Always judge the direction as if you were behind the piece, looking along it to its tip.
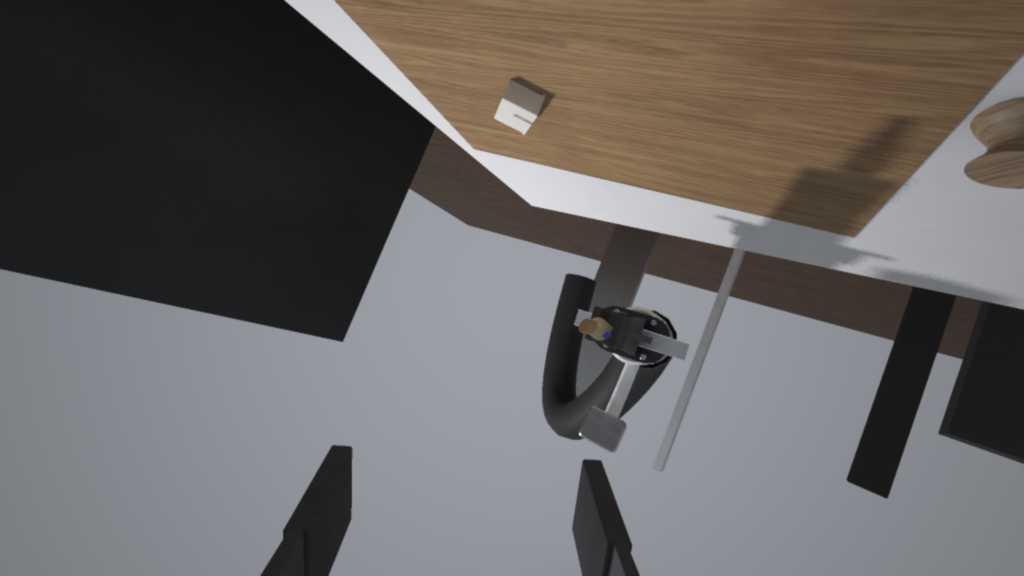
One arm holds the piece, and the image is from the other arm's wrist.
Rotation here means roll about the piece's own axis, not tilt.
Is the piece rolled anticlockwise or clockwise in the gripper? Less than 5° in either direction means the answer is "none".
anticlockwise
